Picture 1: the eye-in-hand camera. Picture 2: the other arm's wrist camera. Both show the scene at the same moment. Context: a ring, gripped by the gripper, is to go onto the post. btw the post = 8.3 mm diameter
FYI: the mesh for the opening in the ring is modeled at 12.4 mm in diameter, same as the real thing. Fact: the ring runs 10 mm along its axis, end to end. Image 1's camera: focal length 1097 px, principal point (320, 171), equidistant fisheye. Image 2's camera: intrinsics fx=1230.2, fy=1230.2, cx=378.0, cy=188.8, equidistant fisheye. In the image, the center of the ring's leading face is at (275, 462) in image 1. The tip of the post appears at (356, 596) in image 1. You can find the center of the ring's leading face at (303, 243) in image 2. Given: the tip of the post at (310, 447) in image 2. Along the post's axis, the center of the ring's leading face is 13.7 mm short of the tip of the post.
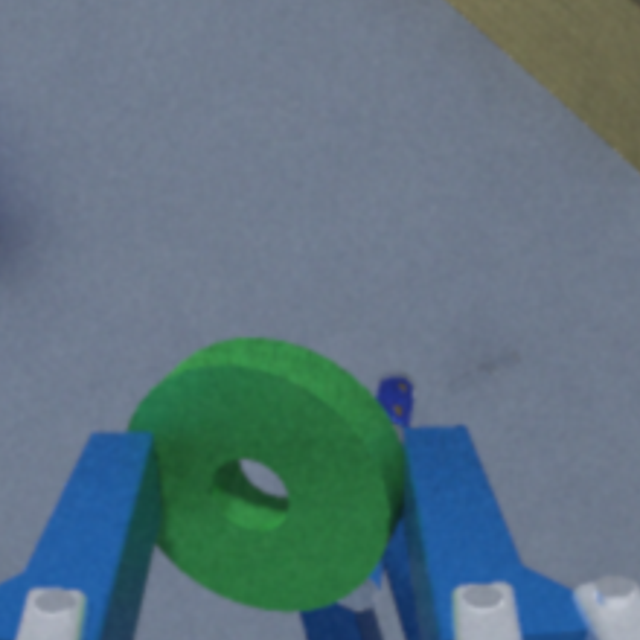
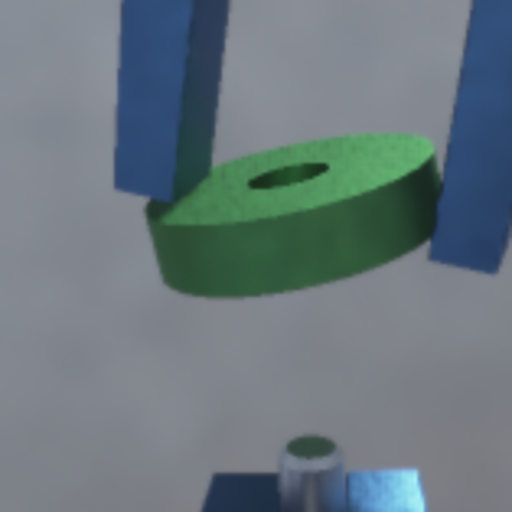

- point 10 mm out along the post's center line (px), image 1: (349, 630)
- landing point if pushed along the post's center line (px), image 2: (306, 329)
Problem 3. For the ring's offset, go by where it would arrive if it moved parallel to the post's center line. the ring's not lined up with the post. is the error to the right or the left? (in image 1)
to the left
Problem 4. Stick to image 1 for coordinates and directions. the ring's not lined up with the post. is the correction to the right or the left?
to the right
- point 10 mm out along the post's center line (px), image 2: (308, 374)
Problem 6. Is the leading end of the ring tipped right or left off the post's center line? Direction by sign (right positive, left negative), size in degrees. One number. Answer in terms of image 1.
11
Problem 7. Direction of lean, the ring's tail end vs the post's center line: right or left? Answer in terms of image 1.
left
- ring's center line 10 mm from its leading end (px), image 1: (251, 494)
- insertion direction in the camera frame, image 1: [0.15, -0.25, 0.96]
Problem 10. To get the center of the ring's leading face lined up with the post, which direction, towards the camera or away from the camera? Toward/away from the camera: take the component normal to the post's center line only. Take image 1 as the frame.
away
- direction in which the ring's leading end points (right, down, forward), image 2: [0.20, 0.95, 0.25]
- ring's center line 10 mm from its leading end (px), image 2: (288, 178)
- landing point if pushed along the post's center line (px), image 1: (290, 422)
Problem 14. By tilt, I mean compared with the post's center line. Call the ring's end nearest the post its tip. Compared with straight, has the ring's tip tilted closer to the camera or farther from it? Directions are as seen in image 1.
Closer to the camera.
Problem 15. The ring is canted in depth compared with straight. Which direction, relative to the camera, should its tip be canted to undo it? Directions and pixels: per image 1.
Away from the camera
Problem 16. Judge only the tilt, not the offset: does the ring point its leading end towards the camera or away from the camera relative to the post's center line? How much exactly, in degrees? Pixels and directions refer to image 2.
towards, 3 degrees
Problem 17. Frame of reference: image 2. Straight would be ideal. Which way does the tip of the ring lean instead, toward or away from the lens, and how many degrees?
Toward the lens, 3°
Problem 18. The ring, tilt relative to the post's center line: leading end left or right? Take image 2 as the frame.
right
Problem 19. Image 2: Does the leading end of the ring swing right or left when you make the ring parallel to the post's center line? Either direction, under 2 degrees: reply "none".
left
